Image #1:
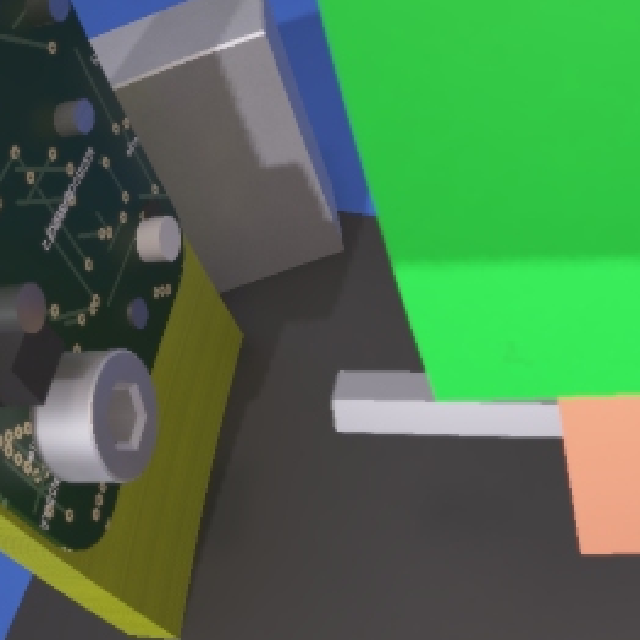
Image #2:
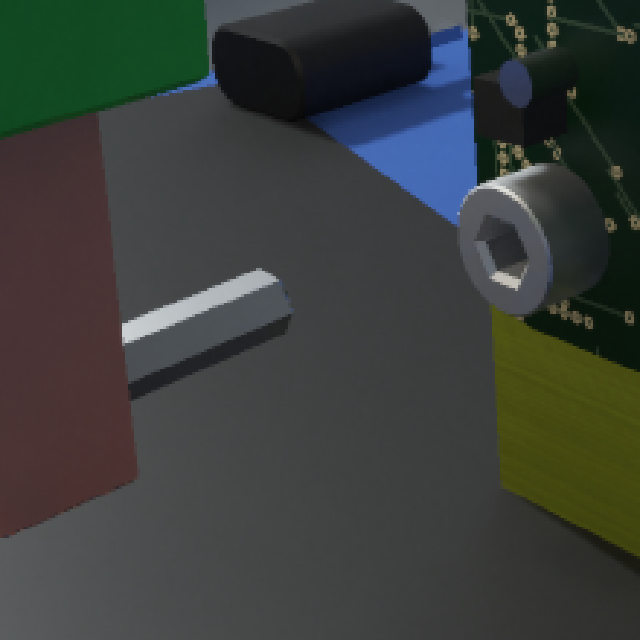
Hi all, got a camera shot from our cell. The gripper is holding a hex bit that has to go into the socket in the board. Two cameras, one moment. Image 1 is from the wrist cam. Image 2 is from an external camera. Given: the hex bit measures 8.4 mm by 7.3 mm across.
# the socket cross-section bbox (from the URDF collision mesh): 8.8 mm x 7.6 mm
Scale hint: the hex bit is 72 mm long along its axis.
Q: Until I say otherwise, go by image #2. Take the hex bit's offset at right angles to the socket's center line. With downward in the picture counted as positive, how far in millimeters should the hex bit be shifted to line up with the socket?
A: +5.0 mm

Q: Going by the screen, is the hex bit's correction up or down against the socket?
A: The correction is down on the screen.

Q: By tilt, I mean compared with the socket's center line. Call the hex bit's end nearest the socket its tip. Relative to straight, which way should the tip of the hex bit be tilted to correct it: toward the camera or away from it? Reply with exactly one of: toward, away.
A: away

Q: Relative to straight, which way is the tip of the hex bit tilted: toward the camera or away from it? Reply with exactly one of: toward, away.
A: toward

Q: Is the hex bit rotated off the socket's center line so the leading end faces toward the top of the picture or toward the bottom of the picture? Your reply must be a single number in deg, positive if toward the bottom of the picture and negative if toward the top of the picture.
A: -1.4
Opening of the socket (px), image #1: x=126, y=415
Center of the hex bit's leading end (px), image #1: x=339, y=402
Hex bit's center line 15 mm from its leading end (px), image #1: x=457, y=405
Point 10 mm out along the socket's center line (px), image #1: x=184, y=414
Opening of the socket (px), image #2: x=501, y=251
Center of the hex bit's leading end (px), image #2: x=276, y=299
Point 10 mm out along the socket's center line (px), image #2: x=445, y=274
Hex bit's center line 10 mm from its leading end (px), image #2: x=204, y=329
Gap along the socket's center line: 35.2 mm
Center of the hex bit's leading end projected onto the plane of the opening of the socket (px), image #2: x=491, y=215
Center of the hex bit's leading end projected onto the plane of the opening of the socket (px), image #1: x=107, y=407
